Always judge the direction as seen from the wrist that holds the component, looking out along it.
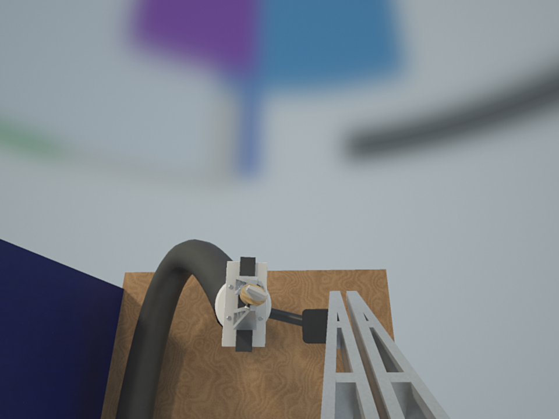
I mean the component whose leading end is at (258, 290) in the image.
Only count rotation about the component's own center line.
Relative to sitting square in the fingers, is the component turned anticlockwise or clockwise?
Anticlockwise
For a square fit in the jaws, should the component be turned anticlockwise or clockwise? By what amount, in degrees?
Clockwise, 23 degrees
